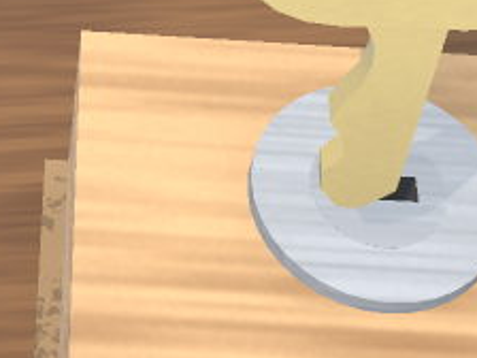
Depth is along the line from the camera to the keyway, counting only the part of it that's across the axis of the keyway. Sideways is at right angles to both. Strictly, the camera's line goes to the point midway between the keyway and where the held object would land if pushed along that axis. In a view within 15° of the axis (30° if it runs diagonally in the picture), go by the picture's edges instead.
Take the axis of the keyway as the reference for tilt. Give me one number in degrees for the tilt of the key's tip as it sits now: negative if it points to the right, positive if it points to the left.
-2°
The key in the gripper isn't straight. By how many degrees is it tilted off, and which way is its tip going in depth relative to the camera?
2°, tip away from the camera
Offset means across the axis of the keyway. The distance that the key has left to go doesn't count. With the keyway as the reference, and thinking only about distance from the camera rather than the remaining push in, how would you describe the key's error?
Closer to the camera than the target
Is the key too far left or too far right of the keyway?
left
